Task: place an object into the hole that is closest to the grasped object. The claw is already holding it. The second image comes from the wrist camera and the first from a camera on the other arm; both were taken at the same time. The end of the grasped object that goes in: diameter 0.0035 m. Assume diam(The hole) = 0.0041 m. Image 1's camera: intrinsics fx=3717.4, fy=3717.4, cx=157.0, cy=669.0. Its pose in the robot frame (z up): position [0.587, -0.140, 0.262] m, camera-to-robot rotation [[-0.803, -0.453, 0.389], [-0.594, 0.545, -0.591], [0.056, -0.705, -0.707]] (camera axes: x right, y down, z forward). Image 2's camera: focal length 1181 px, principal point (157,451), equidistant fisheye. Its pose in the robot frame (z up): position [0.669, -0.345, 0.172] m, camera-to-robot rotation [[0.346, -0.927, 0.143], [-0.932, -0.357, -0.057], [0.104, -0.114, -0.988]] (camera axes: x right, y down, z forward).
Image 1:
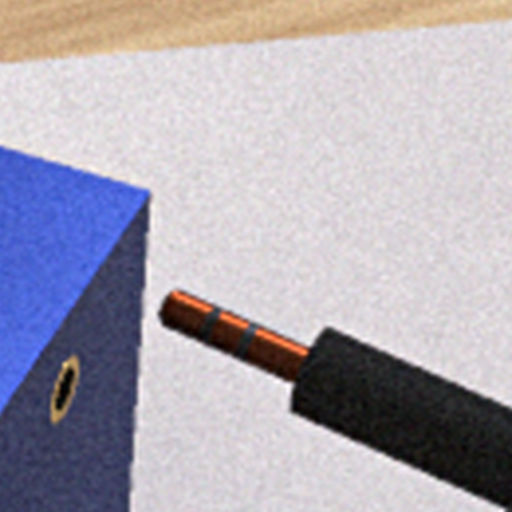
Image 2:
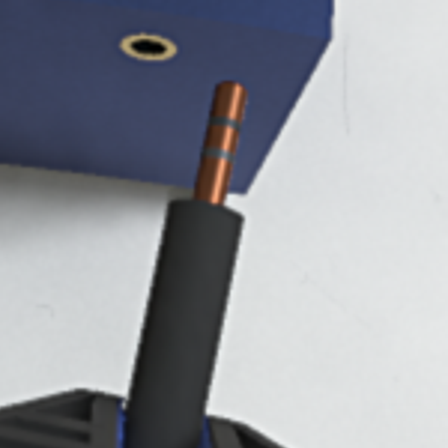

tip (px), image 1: (164,304)
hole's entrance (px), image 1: (64,389)
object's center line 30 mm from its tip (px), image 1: (480,446)
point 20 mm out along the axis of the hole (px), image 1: (283,457)
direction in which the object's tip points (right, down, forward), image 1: [-0.88, -0.42, 0.23]
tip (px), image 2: (232,85)
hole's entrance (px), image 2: (148,47)
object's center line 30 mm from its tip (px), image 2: (174,364)
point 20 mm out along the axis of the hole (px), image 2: (127,218)
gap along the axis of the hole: 5 mm
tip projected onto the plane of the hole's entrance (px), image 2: (236,40)
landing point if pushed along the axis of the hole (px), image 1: (107,287)
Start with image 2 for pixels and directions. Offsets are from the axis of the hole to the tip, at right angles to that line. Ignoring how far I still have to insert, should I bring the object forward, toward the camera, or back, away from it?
I should bring it back.
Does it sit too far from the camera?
No.
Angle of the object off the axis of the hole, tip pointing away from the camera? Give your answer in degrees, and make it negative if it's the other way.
-4
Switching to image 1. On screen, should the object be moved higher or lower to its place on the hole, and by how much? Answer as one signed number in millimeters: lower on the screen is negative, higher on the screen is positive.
-9 mm
